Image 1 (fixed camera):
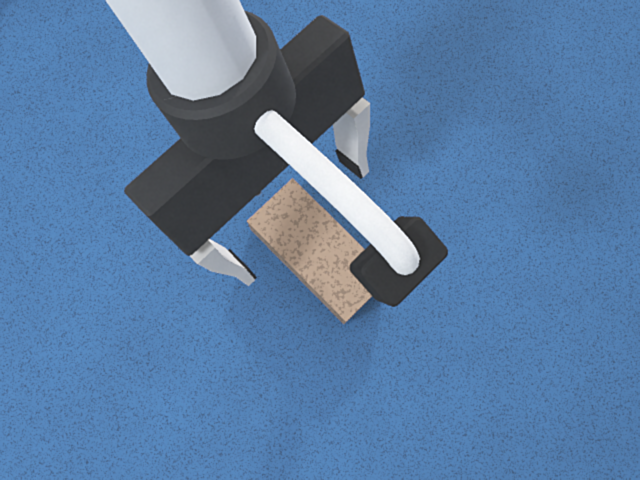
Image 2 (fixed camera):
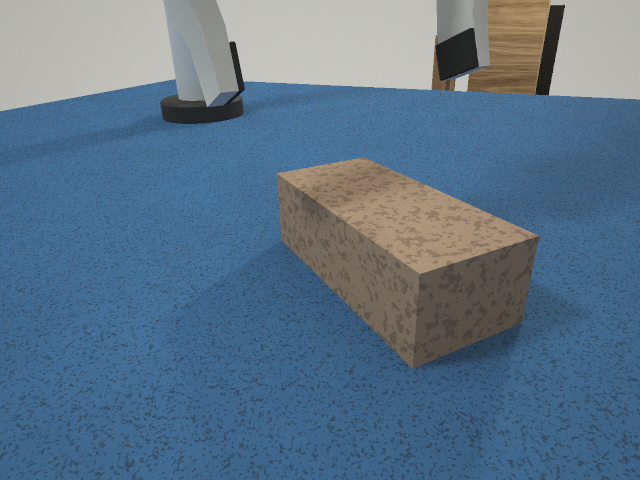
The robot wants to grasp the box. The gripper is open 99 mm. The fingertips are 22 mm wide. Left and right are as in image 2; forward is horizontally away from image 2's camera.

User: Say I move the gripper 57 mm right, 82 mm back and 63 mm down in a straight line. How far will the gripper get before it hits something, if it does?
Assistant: All the way
